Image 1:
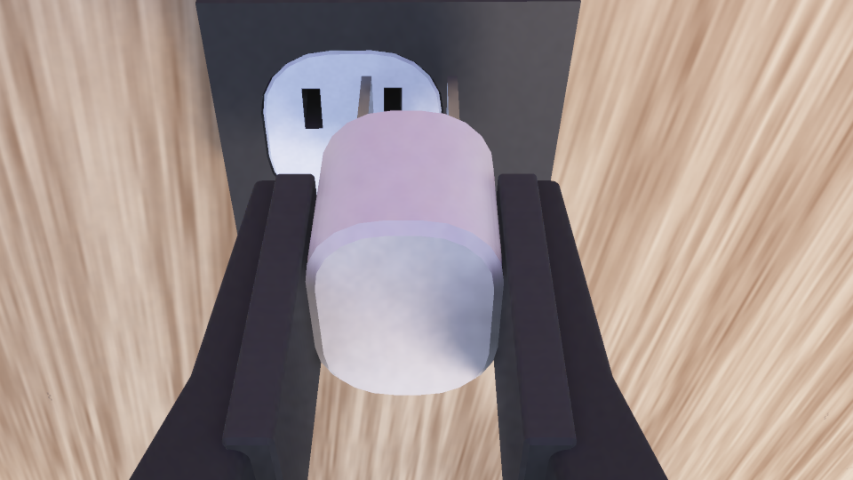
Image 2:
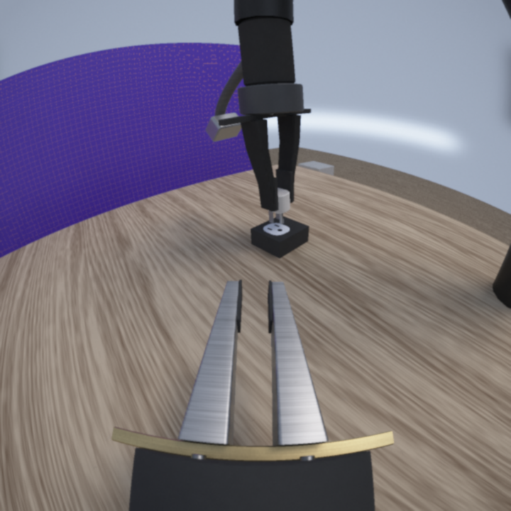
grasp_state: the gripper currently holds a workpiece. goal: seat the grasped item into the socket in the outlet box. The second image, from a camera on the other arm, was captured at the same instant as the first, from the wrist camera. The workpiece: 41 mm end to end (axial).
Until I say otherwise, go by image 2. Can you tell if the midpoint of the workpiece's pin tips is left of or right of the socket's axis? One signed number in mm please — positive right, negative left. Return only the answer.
2.0

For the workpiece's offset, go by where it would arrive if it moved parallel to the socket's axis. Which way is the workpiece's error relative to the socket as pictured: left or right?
Right

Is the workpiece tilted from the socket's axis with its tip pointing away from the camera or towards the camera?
away

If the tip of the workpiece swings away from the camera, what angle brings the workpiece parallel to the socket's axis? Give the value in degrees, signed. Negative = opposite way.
-2

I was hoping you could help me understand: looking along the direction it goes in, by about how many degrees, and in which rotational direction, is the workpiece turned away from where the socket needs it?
2° counterclockwise

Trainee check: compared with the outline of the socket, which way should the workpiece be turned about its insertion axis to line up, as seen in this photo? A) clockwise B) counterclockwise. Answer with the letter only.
A

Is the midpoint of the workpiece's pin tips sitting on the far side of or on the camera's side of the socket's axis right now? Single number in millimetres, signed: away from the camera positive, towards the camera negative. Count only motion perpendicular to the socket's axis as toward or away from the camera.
10.3

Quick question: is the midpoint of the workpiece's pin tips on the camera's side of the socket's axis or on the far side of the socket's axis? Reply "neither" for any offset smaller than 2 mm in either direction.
far side

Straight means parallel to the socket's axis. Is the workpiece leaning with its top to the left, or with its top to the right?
Top to the left

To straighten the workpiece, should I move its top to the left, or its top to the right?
Top to the right

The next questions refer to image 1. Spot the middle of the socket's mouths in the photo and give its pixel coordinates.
(353, 134)

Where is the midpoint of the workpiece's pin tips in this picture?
(410, 120)

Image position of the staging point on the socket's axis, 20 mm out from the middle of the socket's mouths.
(353, 217)

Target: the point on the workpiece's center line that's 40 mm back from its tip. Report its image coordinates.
(405, 315)

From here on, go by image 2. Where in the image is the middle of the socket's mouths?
(276, 228)

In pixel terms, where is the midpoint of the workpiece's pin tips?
(278, 222)

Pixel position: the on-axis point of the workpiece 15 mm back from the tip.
(277, 211)

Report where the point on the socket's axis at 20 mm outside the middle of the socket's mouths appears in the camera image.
(276, 213)

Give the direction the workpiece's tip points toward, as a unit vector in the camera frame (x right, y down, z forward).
[0.09, 0.81, 0.58]

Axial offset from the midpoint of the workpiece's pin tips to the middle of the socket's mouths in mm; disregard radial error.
3.9 mm

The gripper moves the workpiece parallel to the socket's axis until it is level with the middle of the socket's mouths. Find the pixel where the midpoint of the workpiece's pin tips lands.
(278, 224)

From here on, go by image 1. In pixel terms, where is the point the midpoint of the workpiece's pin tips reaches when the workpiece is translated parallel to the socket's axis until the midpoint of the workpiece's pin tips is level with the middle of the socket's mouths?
(409, 105)
